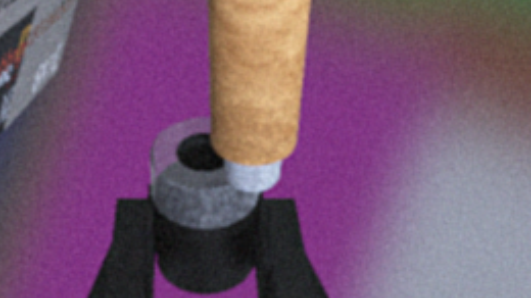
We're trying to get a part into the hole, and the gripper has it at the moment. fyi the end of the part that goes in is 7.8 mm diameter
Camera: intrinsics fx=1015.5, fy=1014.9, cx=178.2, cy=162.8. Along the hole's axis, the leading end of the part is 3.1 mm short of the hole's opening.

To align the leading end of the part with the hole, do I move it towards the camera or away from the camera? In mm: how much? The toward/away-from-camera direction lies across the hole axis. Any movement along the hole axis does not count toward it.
Away, 7.8 mm
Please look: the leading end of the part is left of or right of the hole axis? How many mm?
Right, 6.9 mm
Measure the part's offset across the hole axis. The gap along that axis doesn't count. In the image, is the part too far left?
No
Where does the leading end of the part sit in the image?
(252, 173)
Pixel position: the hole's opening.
(204, 151)
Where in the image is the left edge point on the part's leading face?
(224, 173)
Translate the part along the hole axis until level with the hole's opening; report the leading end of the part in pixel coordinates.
(251, 189)
